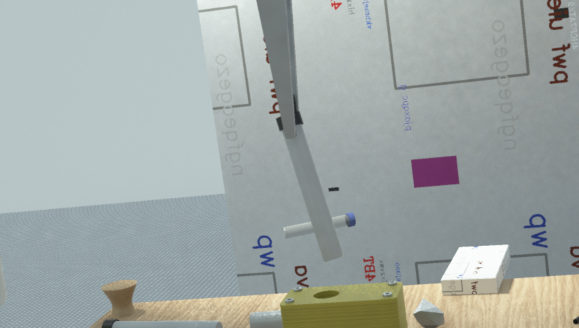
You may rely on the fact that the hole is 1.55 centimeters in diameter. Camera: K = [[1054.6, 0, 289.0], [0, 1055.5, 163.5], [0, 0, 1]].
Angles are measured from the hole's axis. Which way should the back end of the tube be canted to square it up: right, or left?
It should be canted right.
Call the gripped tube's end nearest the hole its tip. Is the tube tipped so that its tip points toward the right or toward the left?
Its tip points toward the right.
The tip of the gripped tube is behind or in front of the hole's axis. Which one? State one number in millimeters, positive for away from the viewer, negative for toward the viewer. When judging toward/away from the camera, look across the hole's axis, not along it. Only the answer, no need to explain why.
-3.0
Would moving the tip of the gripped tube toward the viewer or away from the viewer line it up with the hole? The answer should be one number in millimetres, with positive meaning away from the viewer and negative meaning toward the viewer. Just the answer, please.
3.0
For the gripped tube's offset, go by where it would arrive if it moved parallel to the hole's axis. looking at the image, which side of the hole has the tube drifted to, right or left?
right
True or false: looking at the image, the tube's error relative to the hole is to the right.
True
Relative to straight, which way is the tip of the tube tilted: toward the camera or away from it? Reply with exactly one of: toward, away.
toward
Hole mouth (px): (326, 294)
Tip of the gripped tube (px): (333, 259)
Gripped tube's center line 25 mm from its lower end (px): (320, 217)
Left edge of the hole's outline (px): (313, 296)
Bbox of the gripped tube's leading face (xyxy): [324, 256, 343, 261]
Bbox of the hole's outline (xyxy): [313, 290, 339, 298]
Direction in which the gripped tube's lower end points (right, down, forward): [0.30, 0.95, -0.07]
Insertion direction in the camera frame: [0.13, 0.98, 0.16]
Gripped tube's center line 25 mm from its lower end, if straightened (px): (328, 216)
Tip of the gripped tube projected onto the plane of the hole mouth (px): (338, 294)
